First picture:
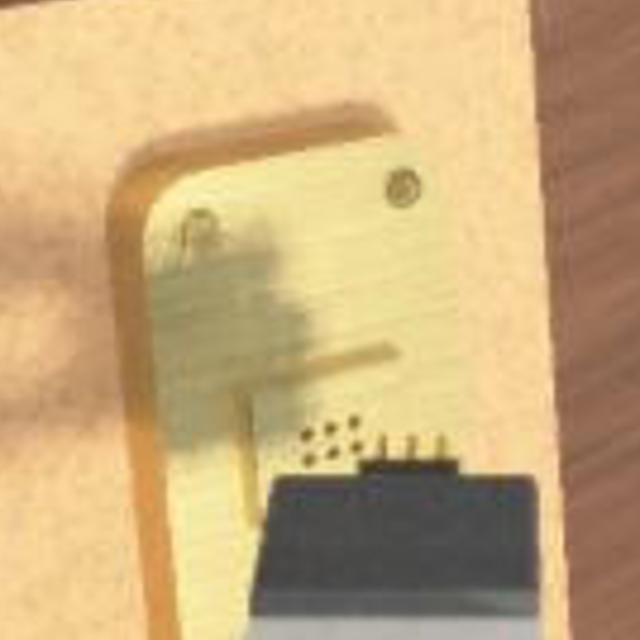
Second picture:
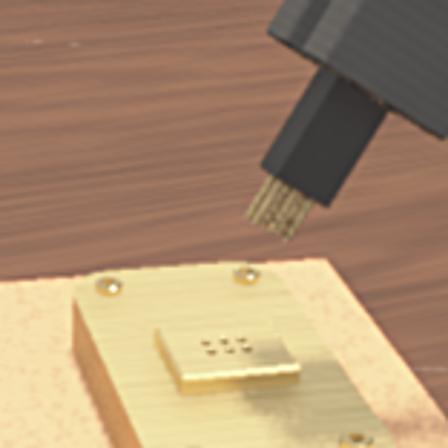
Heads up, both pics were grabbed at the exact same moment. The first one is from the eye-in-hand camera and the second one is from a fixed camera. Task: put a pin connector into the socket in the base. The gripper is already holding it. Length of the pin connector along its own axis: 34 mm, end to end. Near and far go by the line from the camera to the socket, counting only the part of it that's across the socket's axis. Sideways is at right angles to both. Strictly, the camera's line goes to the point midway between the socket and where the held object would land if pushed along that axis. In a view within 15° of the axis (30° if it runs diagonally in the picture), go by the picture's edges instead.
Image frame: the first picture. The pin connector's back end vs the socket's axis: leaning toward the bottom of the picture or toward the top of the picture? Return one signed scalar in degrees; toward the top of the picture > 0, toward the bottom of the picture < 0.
-27

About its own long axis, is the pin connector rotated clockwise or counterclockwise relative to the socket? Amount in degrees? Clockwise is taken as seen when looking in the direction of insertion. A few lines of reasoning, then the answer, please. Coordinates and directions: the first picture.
Across its tip, its midline runs from [378, 450] to [445, 450]
Matched to the socket, that would run from [378, 451] to [445, 450]
So it's rolled about 2° clockwise
Final answer: Clockwise, 2°

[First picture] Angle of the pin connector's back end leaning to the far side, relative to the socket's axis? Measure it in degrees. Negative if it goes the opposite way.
-20

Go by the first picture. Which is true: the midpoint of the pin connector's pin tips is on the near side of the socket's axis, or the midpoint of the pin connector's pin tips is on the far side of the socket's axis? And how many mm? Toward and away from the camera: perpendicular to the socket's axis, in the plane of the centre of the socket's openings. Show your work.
The first picture: tip at [411, 450], socket at [332, 441]
The second picture: tip at [267, 229], socket at [226, 345]
Let g be the gap along the axis, d the offset away from the first picture's camera, and s the offset downward in the first picture
s ≈ -3.0 mm
In the first picture it looks 6.3 mm out along the axis: 0.53 g + 0.85 d + 0.01 s = 6.3
In the second picture it looks 15.1 mm out along the axis: 0.87 g + 0.18 d + 0.46 s = 15.1
Solving: g = 20.0 mm, d = -5.0 mm
Final answer: Near side, 5.0 mm
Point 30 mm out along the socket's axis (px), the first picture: [494, 541]
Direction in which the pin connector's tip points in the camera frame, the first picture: [0.00, -0.32, 0.95]
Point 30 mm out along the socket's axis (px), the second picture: [245, 140]
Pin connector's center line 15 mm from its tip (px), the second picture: [330, 126]
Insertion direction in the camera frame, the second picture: [-0.05, 0.84, 0.54]
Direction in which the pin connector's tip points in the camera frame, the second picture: [-0.51, 0.83, 0.23]
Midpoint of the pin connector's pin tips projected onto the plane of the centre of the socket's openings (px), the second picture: [252, 365]
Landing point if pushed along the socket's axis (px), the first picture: [309, 391]

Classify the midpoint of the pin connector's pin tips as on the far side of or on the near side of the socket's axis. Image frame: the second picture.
Near side

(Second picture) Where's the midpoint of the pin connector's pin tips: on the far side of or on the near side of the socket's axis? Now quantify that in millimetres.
Near side, 4.6 mm
